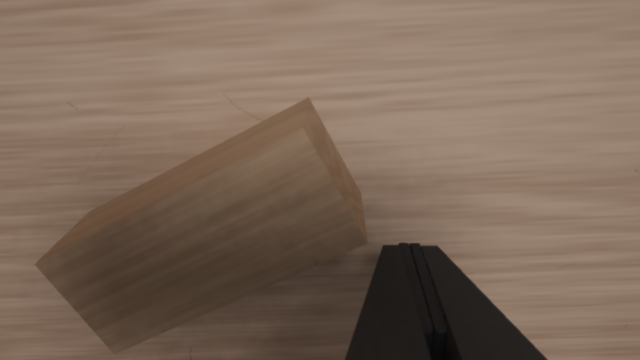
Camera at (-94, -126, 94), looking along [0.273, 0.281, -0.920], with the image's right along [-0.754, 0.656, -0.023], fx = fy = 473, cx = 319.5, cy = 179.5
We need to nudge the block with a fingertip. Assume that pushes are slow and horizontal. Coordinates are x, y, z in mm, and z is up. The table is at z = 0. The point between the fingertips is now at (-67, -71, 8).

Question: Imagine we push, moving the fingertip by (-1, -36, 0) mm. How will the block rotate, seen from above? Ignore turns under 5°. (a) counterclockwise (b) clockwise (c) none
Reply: a

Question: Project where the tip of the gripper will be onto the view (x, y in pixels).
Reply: (296, 154)

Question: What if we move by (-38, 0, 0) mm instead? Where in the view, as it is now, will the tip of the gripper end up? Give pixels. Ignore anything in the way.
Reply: (562, 171)

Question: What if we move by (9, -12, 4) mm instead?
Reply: (336, 275)
